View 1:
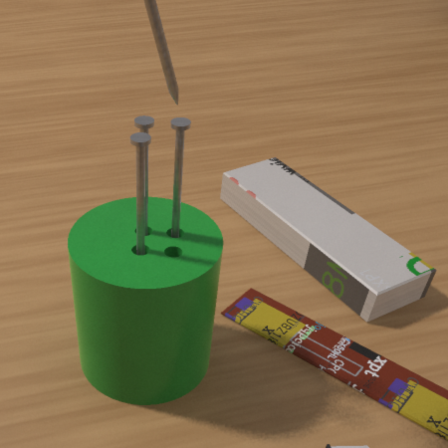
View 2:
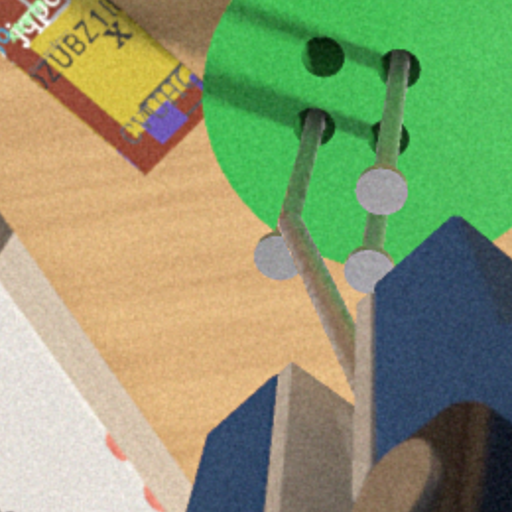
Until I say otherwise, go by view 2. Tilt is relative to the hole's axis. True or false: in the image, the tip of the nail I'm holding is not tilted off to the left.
False
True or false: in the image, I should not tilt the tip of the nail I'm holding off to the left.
True
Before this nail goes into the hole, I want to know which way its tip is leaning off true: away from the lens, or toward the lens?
Away from the lens
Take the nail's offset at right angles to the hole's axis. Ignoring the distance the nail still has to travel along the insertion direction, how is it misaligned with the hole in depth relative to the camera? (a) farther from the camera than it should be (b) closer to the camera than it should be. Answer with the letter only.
b
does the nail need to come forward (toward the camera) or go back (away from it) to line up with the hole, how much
back, 0.8 mm
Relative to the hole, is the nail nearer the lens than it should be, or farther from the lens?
Nearer
